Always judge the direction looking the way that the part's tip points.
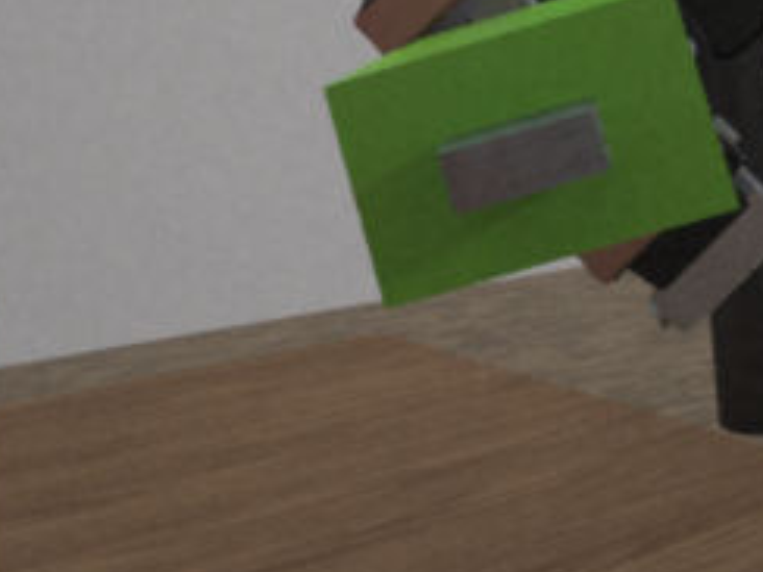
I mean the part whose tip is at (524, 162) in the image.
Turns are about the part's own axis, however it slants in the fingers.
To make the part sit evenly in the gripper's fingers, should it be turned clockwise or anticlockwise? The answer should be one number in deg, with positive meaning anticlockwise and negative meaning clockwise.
-28
